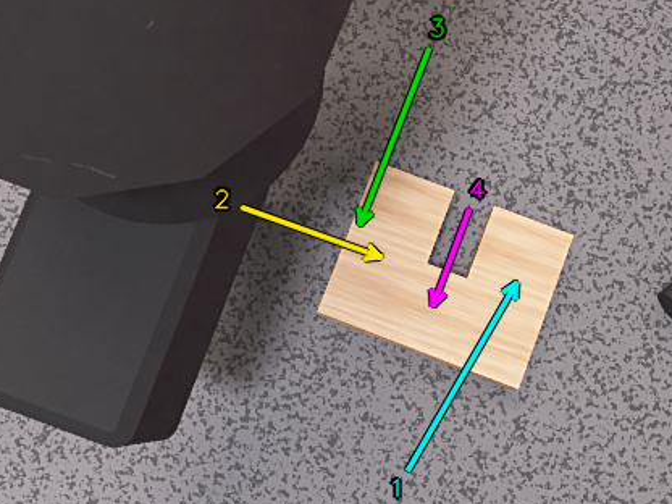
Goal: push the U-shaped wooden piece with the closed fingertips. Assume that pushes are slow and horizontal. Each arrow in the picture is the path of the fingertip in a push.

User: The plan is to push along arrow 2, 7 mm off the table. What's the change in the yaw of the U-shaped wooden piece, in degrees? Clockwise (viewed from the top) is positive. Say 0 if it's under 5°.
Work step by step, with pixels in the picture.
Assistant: The push goes from (243, 207) to (380, 256).
In the picture, it goes mostly right.
The center of mass is at (442, 280).
The push's line passes through the center of mass.
Pushing right, through the center of mass, slides it with almost no turn.
Answer: 0
